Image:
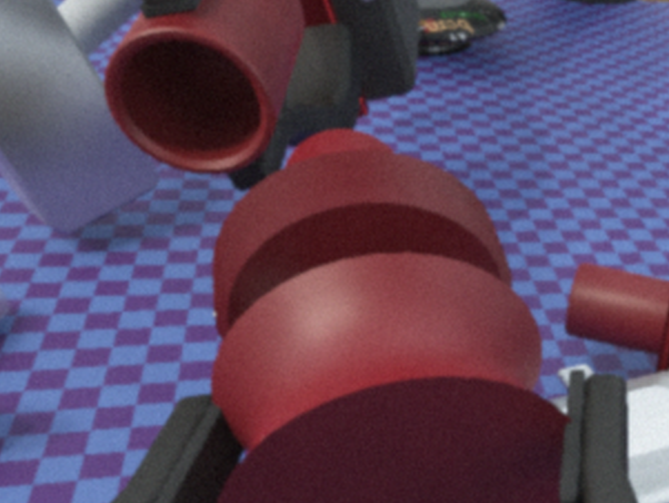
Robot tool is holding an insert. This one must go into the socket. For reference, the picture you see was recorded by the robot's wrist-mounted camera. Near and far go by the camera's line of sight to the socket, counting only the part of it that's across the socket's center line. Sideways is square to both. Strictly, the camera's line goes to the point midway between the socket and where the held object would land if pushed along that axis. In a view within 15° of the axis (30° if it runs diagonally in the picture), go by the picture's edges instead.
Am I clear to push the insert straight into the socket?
No. Swing the insert's tail end 12° to the left, pivoting on its tip. Shift the insert 25.5 mm to the left and 1.7 mm toward the viewer. Then guide it straight in.
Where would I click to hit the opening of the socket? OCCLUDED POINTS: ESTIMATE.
(191, 106)
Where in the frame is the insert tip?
(344, 177)
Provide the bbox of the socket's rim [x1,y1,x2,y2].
[119, 43, 260, 164]
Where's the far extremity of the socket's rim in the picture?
(178, 159)
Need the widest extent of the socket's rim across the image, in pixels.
148
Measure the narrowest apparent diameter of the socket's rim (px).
111
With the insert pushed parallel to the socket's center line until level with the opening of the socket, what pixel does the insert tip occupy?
(345, 171)
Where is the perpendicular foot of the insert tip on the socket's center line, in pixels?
(188, 112)
